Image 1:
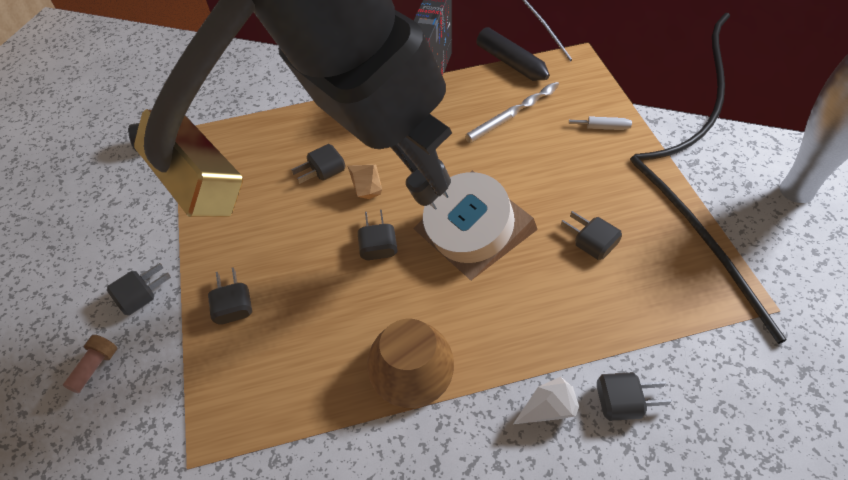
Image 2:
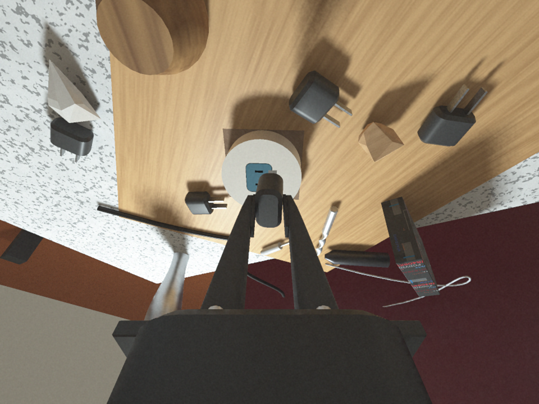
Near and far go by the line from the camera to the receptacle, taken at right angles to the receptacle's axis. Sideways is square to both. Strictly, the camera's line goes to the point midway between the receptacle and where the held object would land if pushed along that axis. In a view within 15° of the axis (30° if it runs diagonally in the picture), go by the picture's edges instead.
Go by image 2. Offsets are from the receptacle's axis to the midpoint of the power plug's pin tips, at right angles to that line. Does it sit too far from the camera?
No.

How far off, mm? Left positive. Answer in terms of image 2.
-10.9 mm

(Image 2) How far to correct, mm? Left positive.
10.9 mm
